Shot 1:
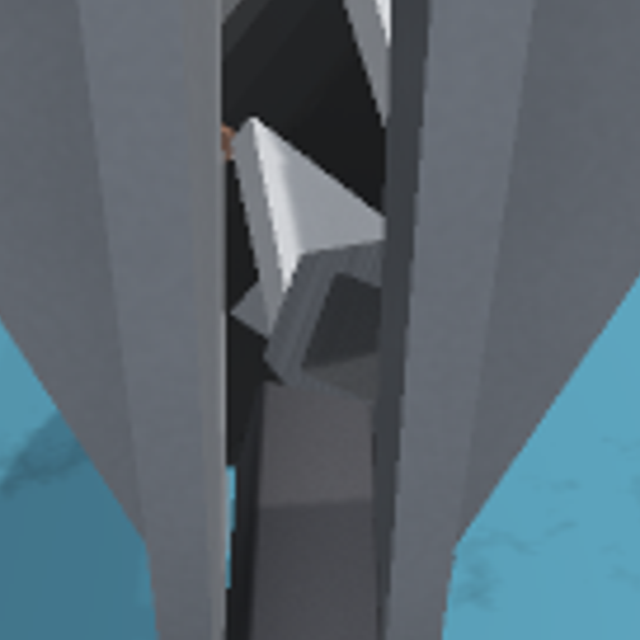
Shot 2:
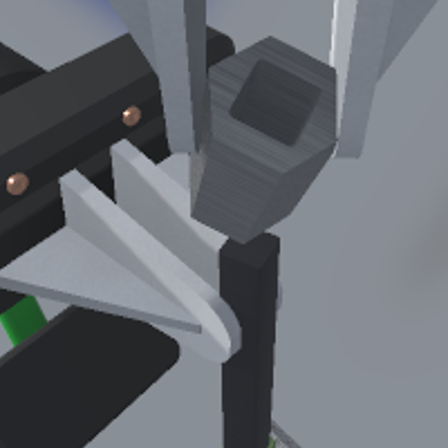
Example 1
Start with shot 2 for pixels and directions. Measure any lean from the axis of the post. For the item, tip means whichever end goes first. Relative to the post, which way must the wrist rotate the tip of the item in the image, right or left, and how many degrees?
Right, 8 degrees
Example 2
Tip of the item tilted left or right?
Left
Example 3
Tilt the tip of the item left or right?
Right
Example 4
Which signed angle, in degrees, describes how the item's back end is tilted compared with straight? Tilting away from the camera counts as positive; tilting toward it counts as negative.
-29°
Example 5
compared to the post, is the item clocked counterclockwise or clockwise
counterclockwise
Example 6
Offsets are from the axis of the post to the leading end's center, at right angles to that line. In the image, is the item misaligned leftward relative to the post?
Yes
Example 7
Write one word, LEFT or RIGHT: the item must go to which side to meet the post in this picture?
RIGHT
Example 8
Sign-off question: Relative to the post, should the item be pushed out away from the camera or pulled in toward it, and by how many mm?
Out away from the camera, 5 mm
